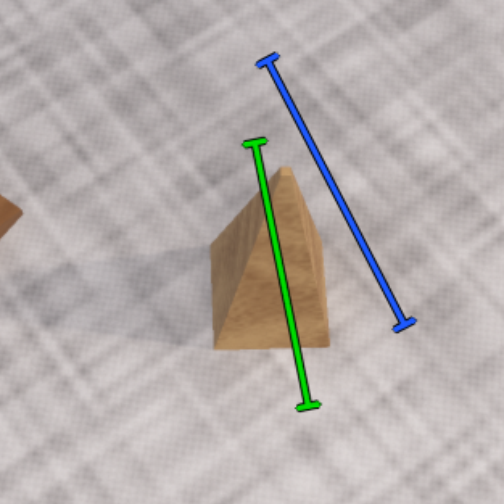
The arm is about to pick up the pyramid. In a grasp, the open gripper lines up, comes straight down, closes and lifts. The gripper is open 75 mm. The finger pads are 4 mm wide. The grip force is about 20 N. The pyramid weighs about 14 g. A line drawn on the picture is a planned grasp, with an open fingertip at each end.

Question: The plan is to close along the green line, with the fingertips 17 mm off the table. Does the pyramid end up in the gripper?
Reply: Yes
